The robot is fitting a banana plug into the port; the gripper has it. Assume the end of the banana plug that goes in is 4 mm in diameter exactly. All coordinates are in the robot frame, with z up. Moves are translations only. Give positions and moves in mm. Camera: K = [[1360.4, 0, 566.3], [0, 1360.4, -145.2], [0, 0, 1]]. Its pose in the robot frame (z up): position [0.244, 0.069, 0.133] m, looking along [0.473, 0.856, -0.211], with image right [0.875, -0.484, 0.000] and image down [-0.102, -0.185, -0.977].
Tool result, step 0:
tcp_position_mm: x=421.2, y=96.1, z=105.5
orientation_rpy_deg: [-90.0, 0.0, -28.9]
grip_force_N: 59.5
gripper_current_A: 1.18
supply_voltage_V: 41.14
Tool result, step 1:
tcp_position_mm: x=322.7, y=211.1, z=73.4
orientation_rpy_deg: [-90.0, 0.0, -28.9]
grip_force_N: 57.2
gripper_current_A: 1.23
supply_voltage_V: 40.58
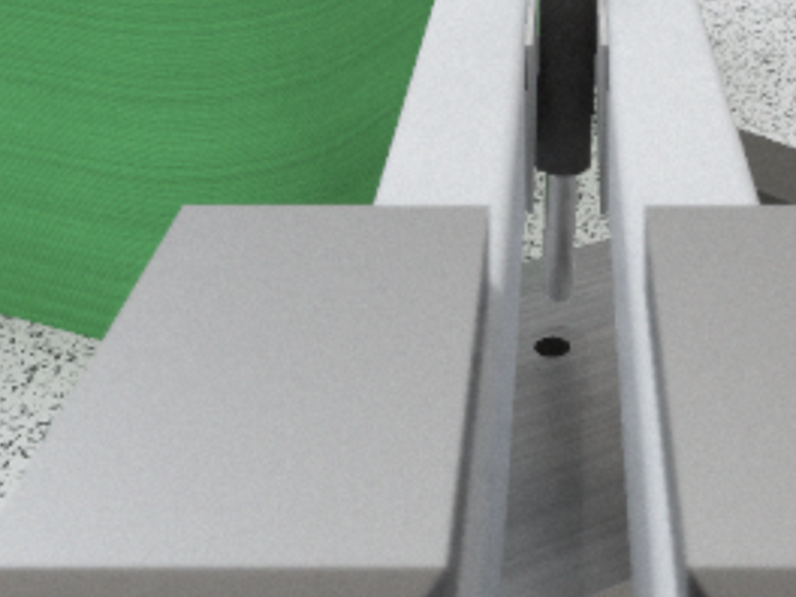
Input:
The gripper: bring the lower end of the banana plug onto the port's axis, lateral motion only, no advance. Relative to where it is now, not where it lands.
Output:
x=-3.0, y=-4.5, z=0.0
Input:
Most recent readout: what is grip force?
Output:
57.2 N
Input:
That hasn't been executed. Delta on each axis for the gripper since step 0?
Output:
x=-98.5, y=115.0, z=-32.1
